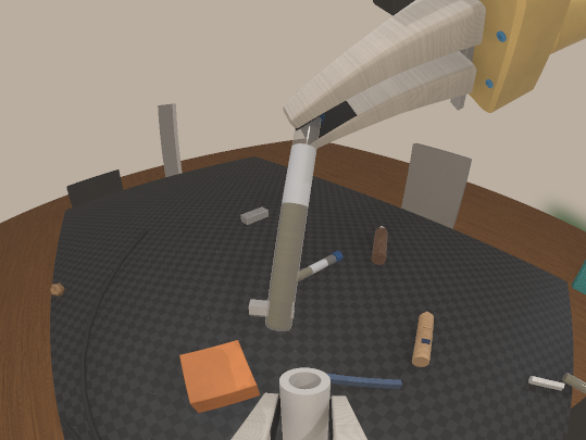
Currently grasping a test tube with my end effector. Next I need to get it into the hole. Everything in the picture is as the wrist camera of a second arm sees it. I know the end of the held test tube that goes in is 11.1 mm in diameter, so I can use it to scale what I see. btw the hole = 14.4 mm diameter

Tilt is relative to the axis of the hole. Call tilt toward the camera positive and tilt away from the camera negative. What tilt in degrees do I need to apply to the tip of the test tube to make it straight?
-5°
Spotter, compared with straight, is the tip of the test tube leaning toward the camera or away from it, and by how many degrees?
Toward the camera, 5°
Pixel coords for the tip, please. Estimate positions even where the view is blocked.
(278, 327)
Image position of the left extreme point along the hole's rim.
(288, 380)
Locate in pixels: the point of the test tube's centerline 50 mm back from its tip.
(294, 210)
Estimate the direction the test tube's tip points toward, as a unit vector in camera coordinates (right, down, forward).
[-0.14, 0.98, -0.13]
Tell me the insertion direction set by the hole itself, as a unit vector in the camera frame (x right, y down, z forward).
[-0.01, 1.00, -0.02]
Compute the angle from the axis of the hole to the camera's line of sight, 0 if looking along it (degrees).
56°
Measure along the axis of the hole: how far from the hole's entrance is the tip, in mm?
26.0 mm
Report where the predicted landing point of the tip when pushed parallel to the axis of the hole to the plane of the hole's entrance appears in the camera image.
(279, 378)
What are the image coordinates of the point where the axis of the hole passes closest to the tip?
(305, 329)
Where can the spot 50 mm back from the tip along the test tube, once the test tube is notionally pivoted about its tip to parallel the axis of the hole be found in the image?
(277, 207)
